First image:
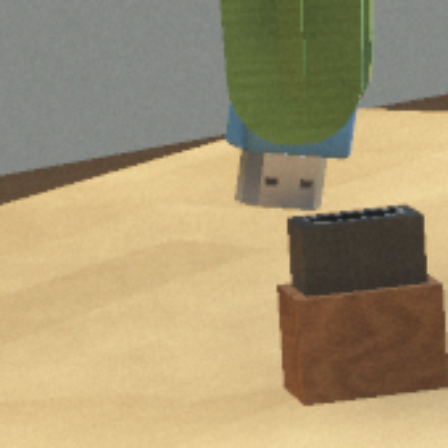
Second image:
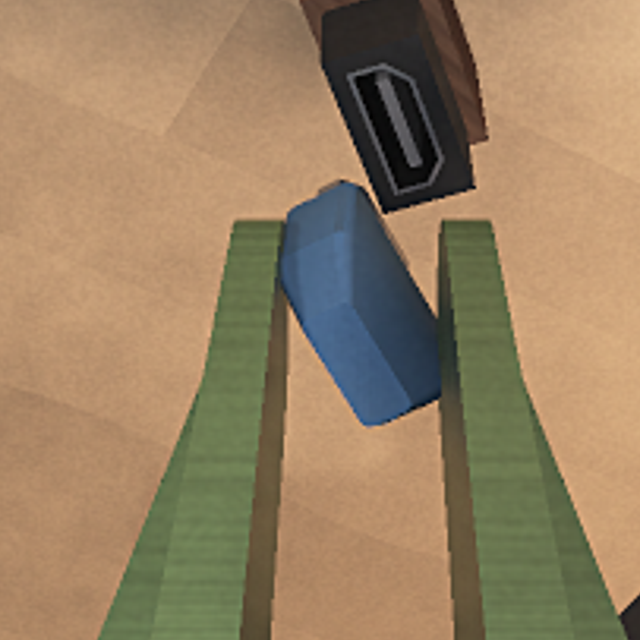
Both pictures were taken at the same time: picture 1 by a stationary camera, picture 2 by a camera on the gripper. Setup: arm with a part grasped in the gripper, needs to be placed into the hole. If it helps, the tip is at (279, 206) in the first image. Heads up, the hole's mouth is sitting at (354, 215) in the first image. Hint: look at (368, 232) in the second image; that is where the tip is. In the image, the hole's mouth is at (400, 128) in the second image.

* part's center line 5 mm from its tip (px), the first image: (283, 175)
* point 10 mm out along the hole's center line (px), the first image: (350, 153)
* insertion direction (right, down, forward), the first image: [0.06, 0.99, 0.11]
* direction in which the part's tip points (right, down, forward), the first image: [-0.14, 0.99, 0.07]
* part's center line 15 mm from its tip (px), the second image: (362, 301)
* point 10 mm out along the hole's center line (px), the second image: (403, 184)
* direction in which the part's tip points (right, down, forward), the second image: [0.04, -0.30, 0.95]
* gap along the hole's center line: 1.5 mm
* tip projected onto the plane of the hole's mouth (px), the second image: (368, 224)
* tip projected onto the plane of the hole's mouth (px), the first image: (280, 215)
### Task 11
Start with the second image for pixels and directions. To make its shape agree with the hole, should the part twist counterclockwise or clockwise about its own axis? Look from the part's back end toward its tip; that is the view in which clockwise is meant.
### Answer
clockwise
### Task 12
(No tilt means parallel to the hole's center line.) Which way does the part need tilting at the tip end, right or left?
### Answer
Left
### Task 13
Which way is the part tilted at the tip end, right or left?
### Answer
Right
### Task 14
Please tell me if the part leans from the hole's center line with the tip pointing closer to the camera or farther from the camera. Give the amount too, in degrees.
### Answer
12 deg farther
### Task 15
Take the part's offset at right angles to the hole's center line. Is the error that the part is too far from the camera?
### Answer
Yes
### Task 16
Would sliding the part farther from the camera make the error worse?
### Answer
Yes
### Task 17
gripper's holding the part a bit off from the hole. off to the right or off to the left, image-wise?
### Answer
to the left
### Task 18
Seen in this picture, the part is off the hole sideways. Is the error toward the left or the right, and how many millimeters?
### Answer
Toward the left, 3.7 mm
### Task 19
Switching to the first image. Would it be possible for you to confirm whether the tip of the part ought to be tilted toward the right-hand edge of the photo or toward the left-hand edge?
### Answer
It ought to be tilted toward the right-hand edge.
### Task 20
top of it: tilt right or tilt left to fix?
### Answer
left
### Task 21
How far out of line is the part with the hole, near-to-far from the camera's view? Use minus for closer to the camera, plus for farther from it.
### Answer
+4.5 mm
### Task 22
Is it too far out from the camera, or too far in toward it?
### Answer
Too far out from the camera, 4.5 mm.
